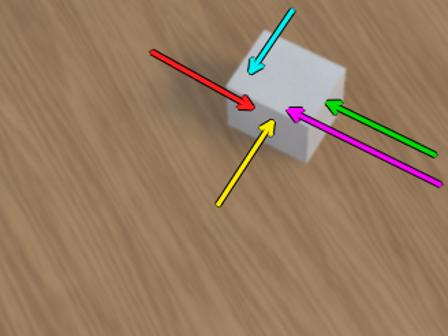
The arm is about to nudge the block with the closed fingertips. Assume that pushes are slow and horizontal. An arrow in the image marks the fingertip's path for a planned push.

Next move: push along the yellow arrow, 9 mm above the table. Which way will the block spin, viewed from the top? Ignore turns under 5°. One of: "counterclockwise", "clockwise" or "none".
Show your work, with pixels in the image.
The push goes from (218, 204) to (272, 122).
In the image, it goes mostly up.
The center of mass is at (285, 97). Projected to the push's height, it's at (285, 104).
The push's line passes through the center of mass.
Pushing up, through the center of mass, slides it with almost no turn.
Answer: none
